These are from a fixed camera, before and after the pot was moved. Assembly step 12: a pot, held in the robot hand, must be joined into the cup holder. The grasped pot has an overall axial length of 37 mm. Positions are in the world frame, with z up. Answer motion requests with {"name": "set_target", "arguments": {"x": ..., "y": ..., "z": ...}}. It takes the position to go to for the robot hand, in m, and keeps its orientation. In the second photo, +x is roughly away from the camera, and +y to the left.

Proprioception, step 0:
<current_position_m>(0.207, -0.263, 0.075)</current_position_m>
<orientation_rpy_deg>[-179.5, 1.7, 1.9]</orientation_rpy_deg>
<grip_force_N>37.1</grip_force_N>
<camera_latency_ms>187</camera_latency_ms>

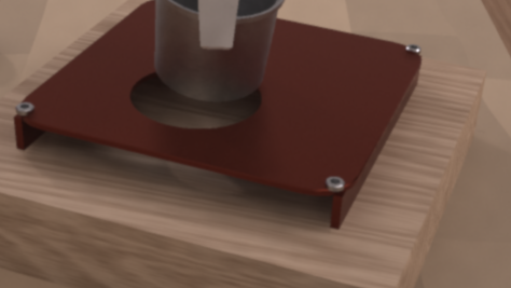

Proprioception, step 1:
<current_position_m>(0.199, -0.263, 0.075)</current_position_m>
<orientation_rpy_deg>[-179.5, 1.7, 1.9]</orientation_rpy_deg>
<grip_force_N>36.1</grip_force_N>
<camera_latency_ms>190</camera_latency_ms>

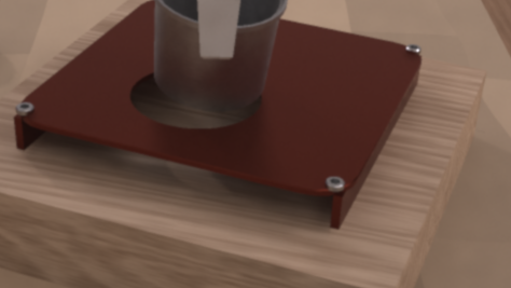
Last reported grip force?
36.1 N
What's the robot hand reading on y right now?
-0.263
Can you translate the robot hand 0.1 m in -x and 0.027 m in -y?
{"name": "set_target", "arguments": {"x": 0.099, "y": -0.290, "z": 0.075}}
